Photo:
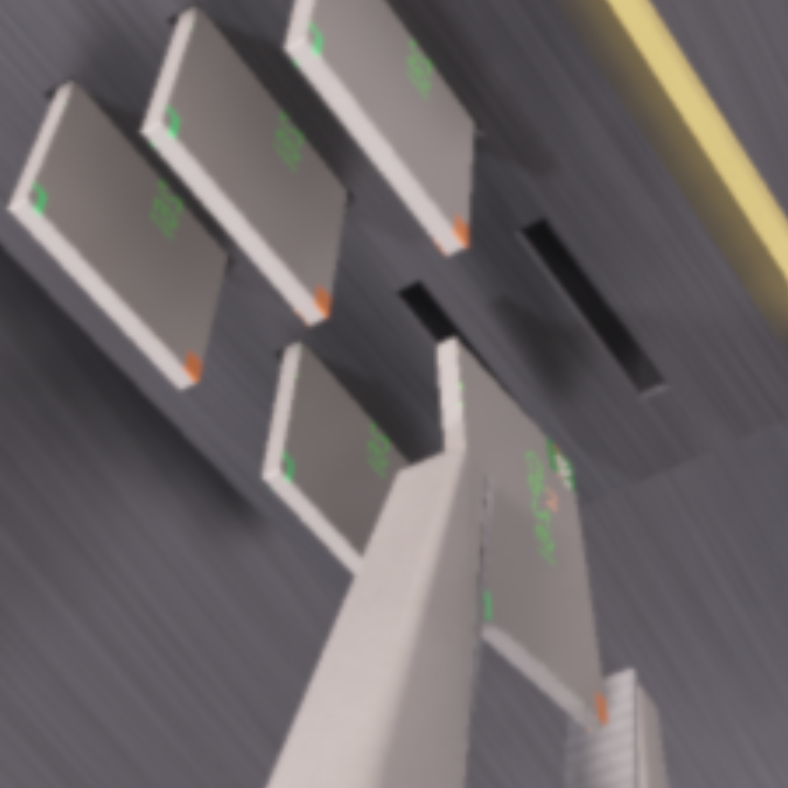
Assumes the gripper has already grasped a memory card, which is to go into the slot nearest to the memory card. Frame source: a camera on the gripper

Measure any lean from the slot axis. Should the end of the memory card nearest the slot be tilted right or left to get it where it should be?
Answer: right
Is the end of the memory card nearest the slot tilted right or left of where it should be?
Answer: left
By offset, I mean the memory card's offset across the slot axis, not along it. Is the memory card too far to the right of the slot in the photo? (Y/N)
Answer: Y
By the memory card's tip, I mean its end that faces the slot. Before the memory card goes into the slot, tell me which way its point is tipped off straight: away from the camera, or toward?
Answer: Toward
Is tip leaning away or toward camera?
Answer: toward
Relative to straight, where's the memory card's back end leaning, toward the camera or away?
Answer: It's leaning away from the camera.
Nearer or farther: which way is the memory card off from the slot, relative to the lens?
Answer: Nearer
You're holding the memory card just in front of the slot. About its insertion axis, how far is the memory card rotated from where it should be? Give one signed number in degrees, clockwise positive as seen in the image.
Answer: +1.7°
